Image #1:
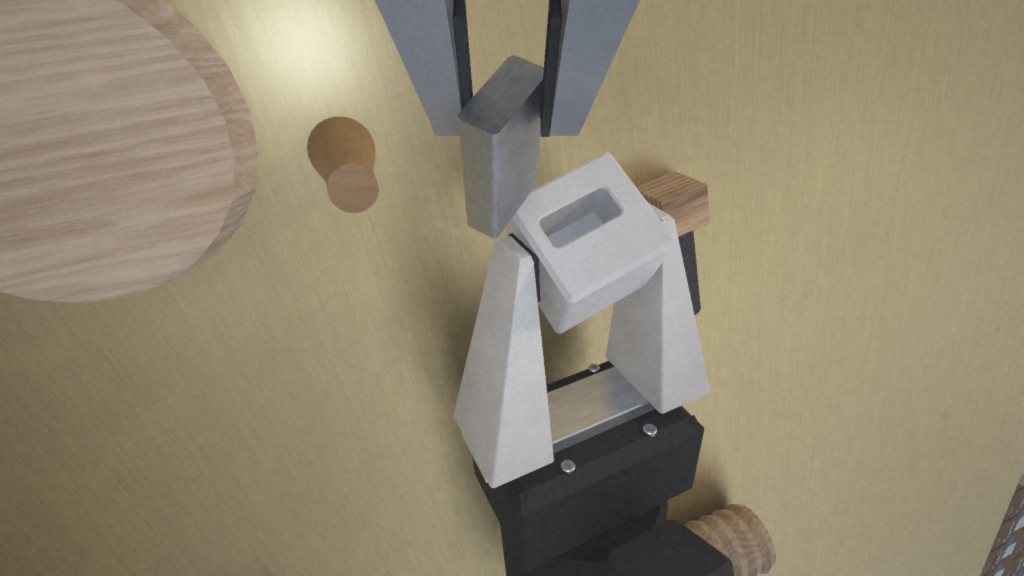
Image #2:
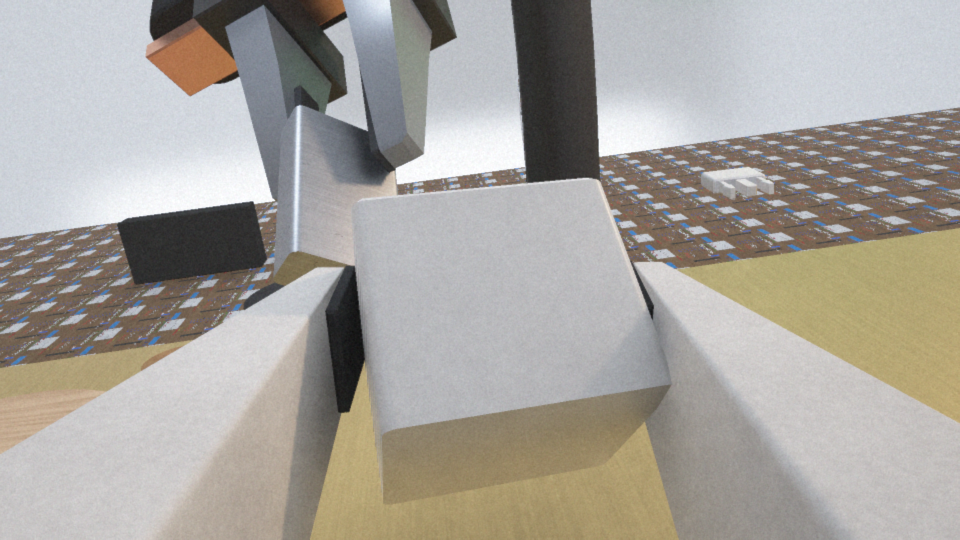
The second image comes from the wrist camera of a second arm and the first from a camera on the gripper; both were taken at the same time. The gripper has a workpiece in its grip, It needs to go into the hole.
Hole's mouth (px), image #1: [580, 215]
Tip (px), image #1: [502, 202]
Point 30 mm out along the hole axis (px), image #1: [599, 154]
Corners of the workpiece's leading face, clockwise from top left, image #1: [507, 168], [537, 182], [495, 240], [464, 224]
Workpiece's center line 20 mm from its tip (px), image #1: [503, 151]
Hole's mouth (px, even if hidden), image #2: [456, 261]
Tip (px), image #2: [341, 281]
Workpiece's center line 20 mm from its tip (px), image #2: [339, 199]
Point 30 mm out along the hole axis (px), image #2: [425, 125]
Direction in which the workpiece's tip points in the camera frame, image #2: [0.14, 0.78, -0.61]
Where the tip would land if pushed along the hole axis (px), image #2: [345, 310]
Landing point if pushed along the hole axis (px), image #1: [502, 212]
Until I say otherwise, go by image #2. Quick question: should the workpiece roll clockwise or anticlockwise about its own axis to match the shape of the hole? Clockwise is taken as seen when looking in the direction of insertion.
Clockwise
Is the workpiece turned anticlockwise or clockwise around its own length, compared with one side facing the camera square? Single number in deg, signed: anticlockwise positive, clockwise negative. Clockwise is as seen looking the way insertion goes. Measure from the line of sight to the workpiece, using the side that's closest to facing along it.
26
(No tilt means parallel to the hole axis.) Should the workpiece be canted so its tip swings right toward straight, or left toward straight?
Right
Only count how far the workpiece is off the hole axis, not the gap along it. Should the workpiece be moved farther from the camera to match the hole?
No
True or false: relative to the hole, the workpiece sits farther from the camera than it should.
True
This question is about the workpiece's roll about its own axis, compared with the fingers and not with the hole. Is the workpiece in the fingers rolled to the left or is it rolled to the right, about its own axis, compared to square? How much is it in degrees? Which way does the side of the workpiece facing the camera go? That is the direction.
31 degrees left
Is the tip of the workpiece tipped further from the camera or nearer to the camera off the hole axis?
Nearer
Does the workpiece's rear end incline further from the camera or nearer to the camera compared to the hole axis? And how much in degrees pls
7 degrees further
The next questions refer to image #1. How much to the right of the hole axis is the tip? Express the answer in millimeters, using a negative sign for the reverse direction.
-21.6
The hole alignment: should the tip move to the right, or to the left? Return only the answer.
Right
